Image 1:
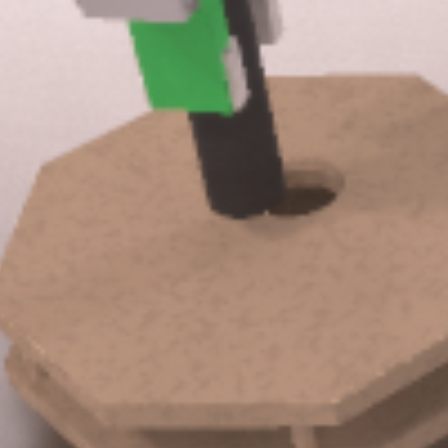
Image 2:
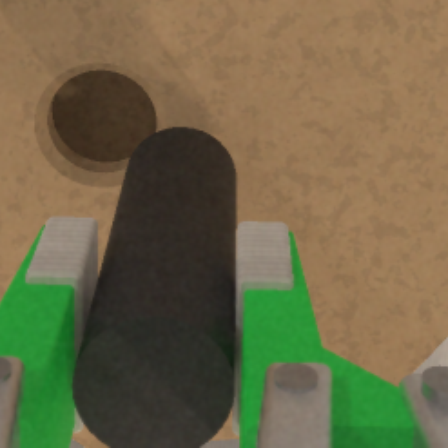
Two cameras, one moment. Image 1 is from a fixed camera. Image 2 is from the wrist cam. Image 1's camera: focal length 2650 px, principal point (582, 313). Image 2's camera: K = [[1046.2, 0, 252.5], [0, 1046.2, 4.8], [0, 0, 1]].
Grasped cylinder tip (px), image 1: (247, 194)
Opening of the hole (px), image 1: (296, 187)
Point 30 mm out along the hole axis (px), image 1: (275, 85)
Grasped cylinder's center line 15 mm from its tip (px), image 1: (236, 143)
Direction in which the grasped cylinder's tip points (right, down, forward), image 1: [0.09, 0.77, 0.63]
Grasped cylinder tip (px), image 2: (181, 178)
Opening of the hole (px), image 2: (100, 126)
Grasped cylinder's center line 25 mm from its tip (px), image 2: (172, 247)
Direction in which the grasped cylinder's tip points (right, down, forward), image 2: [-0.01, -0.25, 0.97]
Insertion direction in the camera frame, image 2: [-0.01, -0.25, 0.97]
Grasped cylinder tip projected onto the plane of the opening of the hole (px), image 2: (183, 158)
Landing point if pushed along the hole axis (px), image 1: (253, 223)
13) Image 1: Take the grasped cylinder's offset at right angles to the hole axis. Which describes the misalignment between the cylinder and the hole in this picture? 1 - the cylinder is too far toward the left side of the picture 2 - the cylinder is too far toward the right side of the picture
1
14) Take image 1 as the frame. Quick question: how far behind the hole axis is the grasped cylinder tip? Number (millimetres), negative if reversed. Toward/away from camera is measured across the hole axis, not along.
-11.0
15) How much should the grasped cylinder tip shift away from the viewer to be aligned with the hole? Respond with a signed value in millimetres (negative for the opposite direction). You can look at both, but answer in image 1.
11.0
